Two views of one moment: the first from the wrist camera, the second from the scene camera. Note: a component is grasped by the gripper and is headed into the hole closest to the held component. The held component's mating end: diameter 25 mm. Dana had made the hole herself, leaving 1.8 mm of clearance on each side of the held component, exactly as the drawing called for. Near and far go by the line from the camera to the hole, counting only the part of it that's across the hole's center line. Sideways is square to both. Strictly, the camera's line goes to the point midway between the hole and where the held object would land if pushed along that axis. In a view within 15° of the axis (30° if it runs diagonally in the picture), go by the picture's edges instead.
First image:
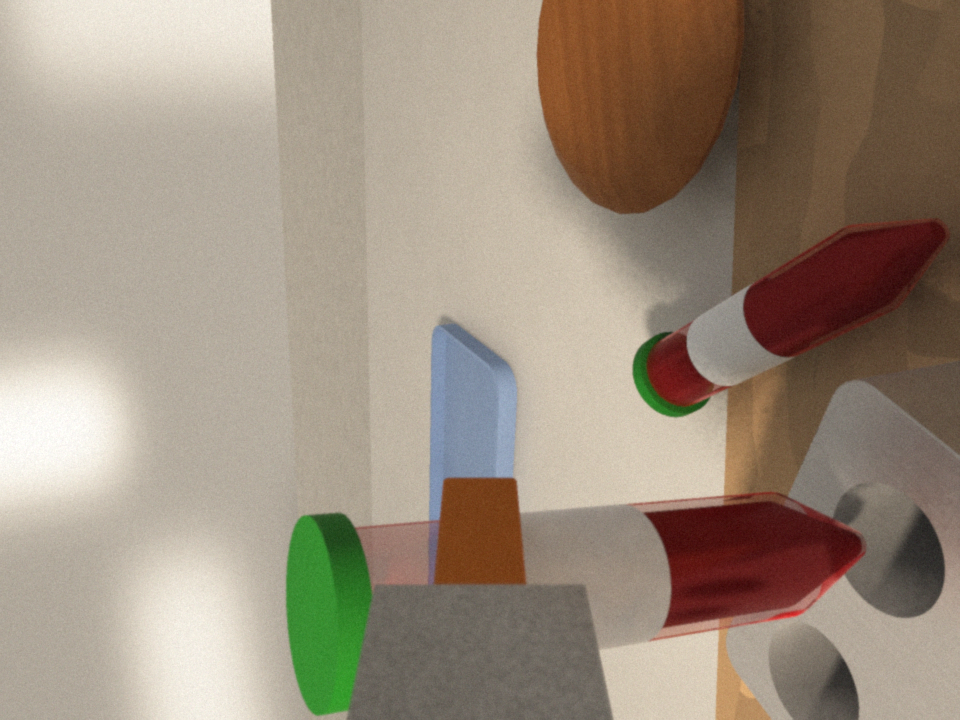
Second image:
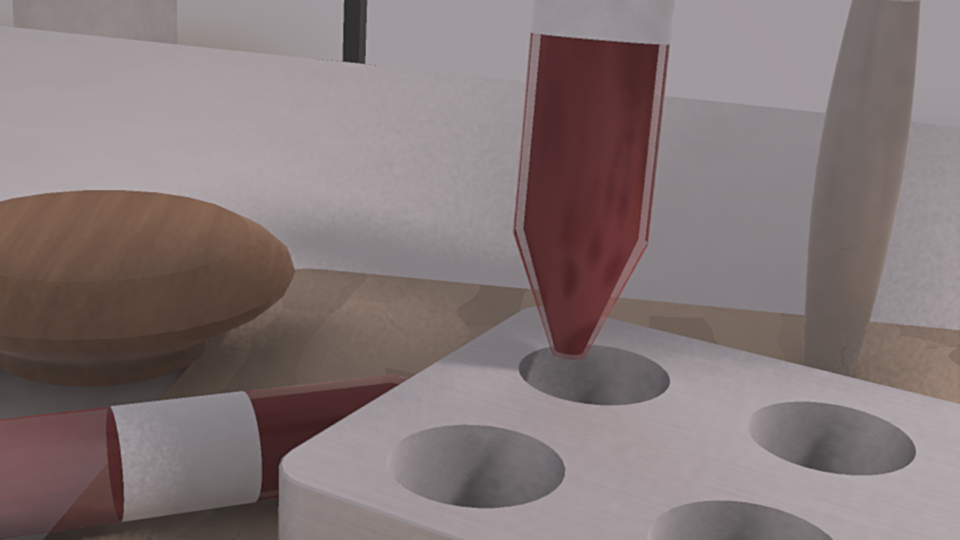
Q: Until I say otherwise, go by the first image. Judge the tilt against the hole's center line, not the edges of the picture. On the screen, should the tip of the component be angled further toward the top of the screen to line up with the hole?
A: Yes
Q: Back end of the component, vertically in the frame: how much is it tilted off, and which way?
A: 6°, up
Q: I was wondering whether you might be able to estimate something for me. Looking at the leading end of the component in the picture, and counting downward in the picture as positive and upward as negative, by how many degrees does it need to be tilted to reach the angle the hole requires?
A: -6°
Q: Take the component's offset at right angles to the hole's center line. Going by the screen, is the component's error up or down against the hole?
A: The error is up on the screen.
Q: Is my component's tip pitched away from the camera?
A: Yes.
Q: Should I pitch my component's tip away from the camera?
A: No.
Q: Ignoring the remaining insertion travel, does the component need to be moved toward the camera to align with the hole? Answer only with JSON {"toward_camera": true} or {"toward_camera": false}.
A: {"toward_camera": true}
